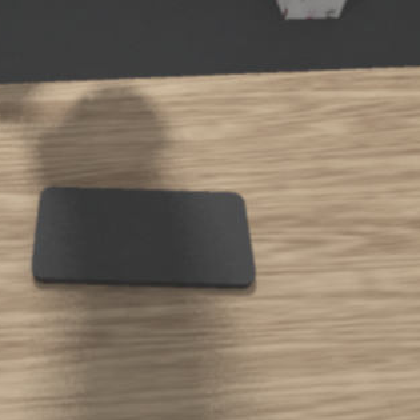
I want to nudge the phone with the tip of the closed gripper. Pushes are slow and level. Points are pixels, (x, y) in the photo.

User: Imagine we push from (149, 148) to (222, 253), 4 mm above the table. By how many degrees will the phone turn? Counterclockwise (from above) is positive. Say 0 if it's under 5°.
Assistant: -33
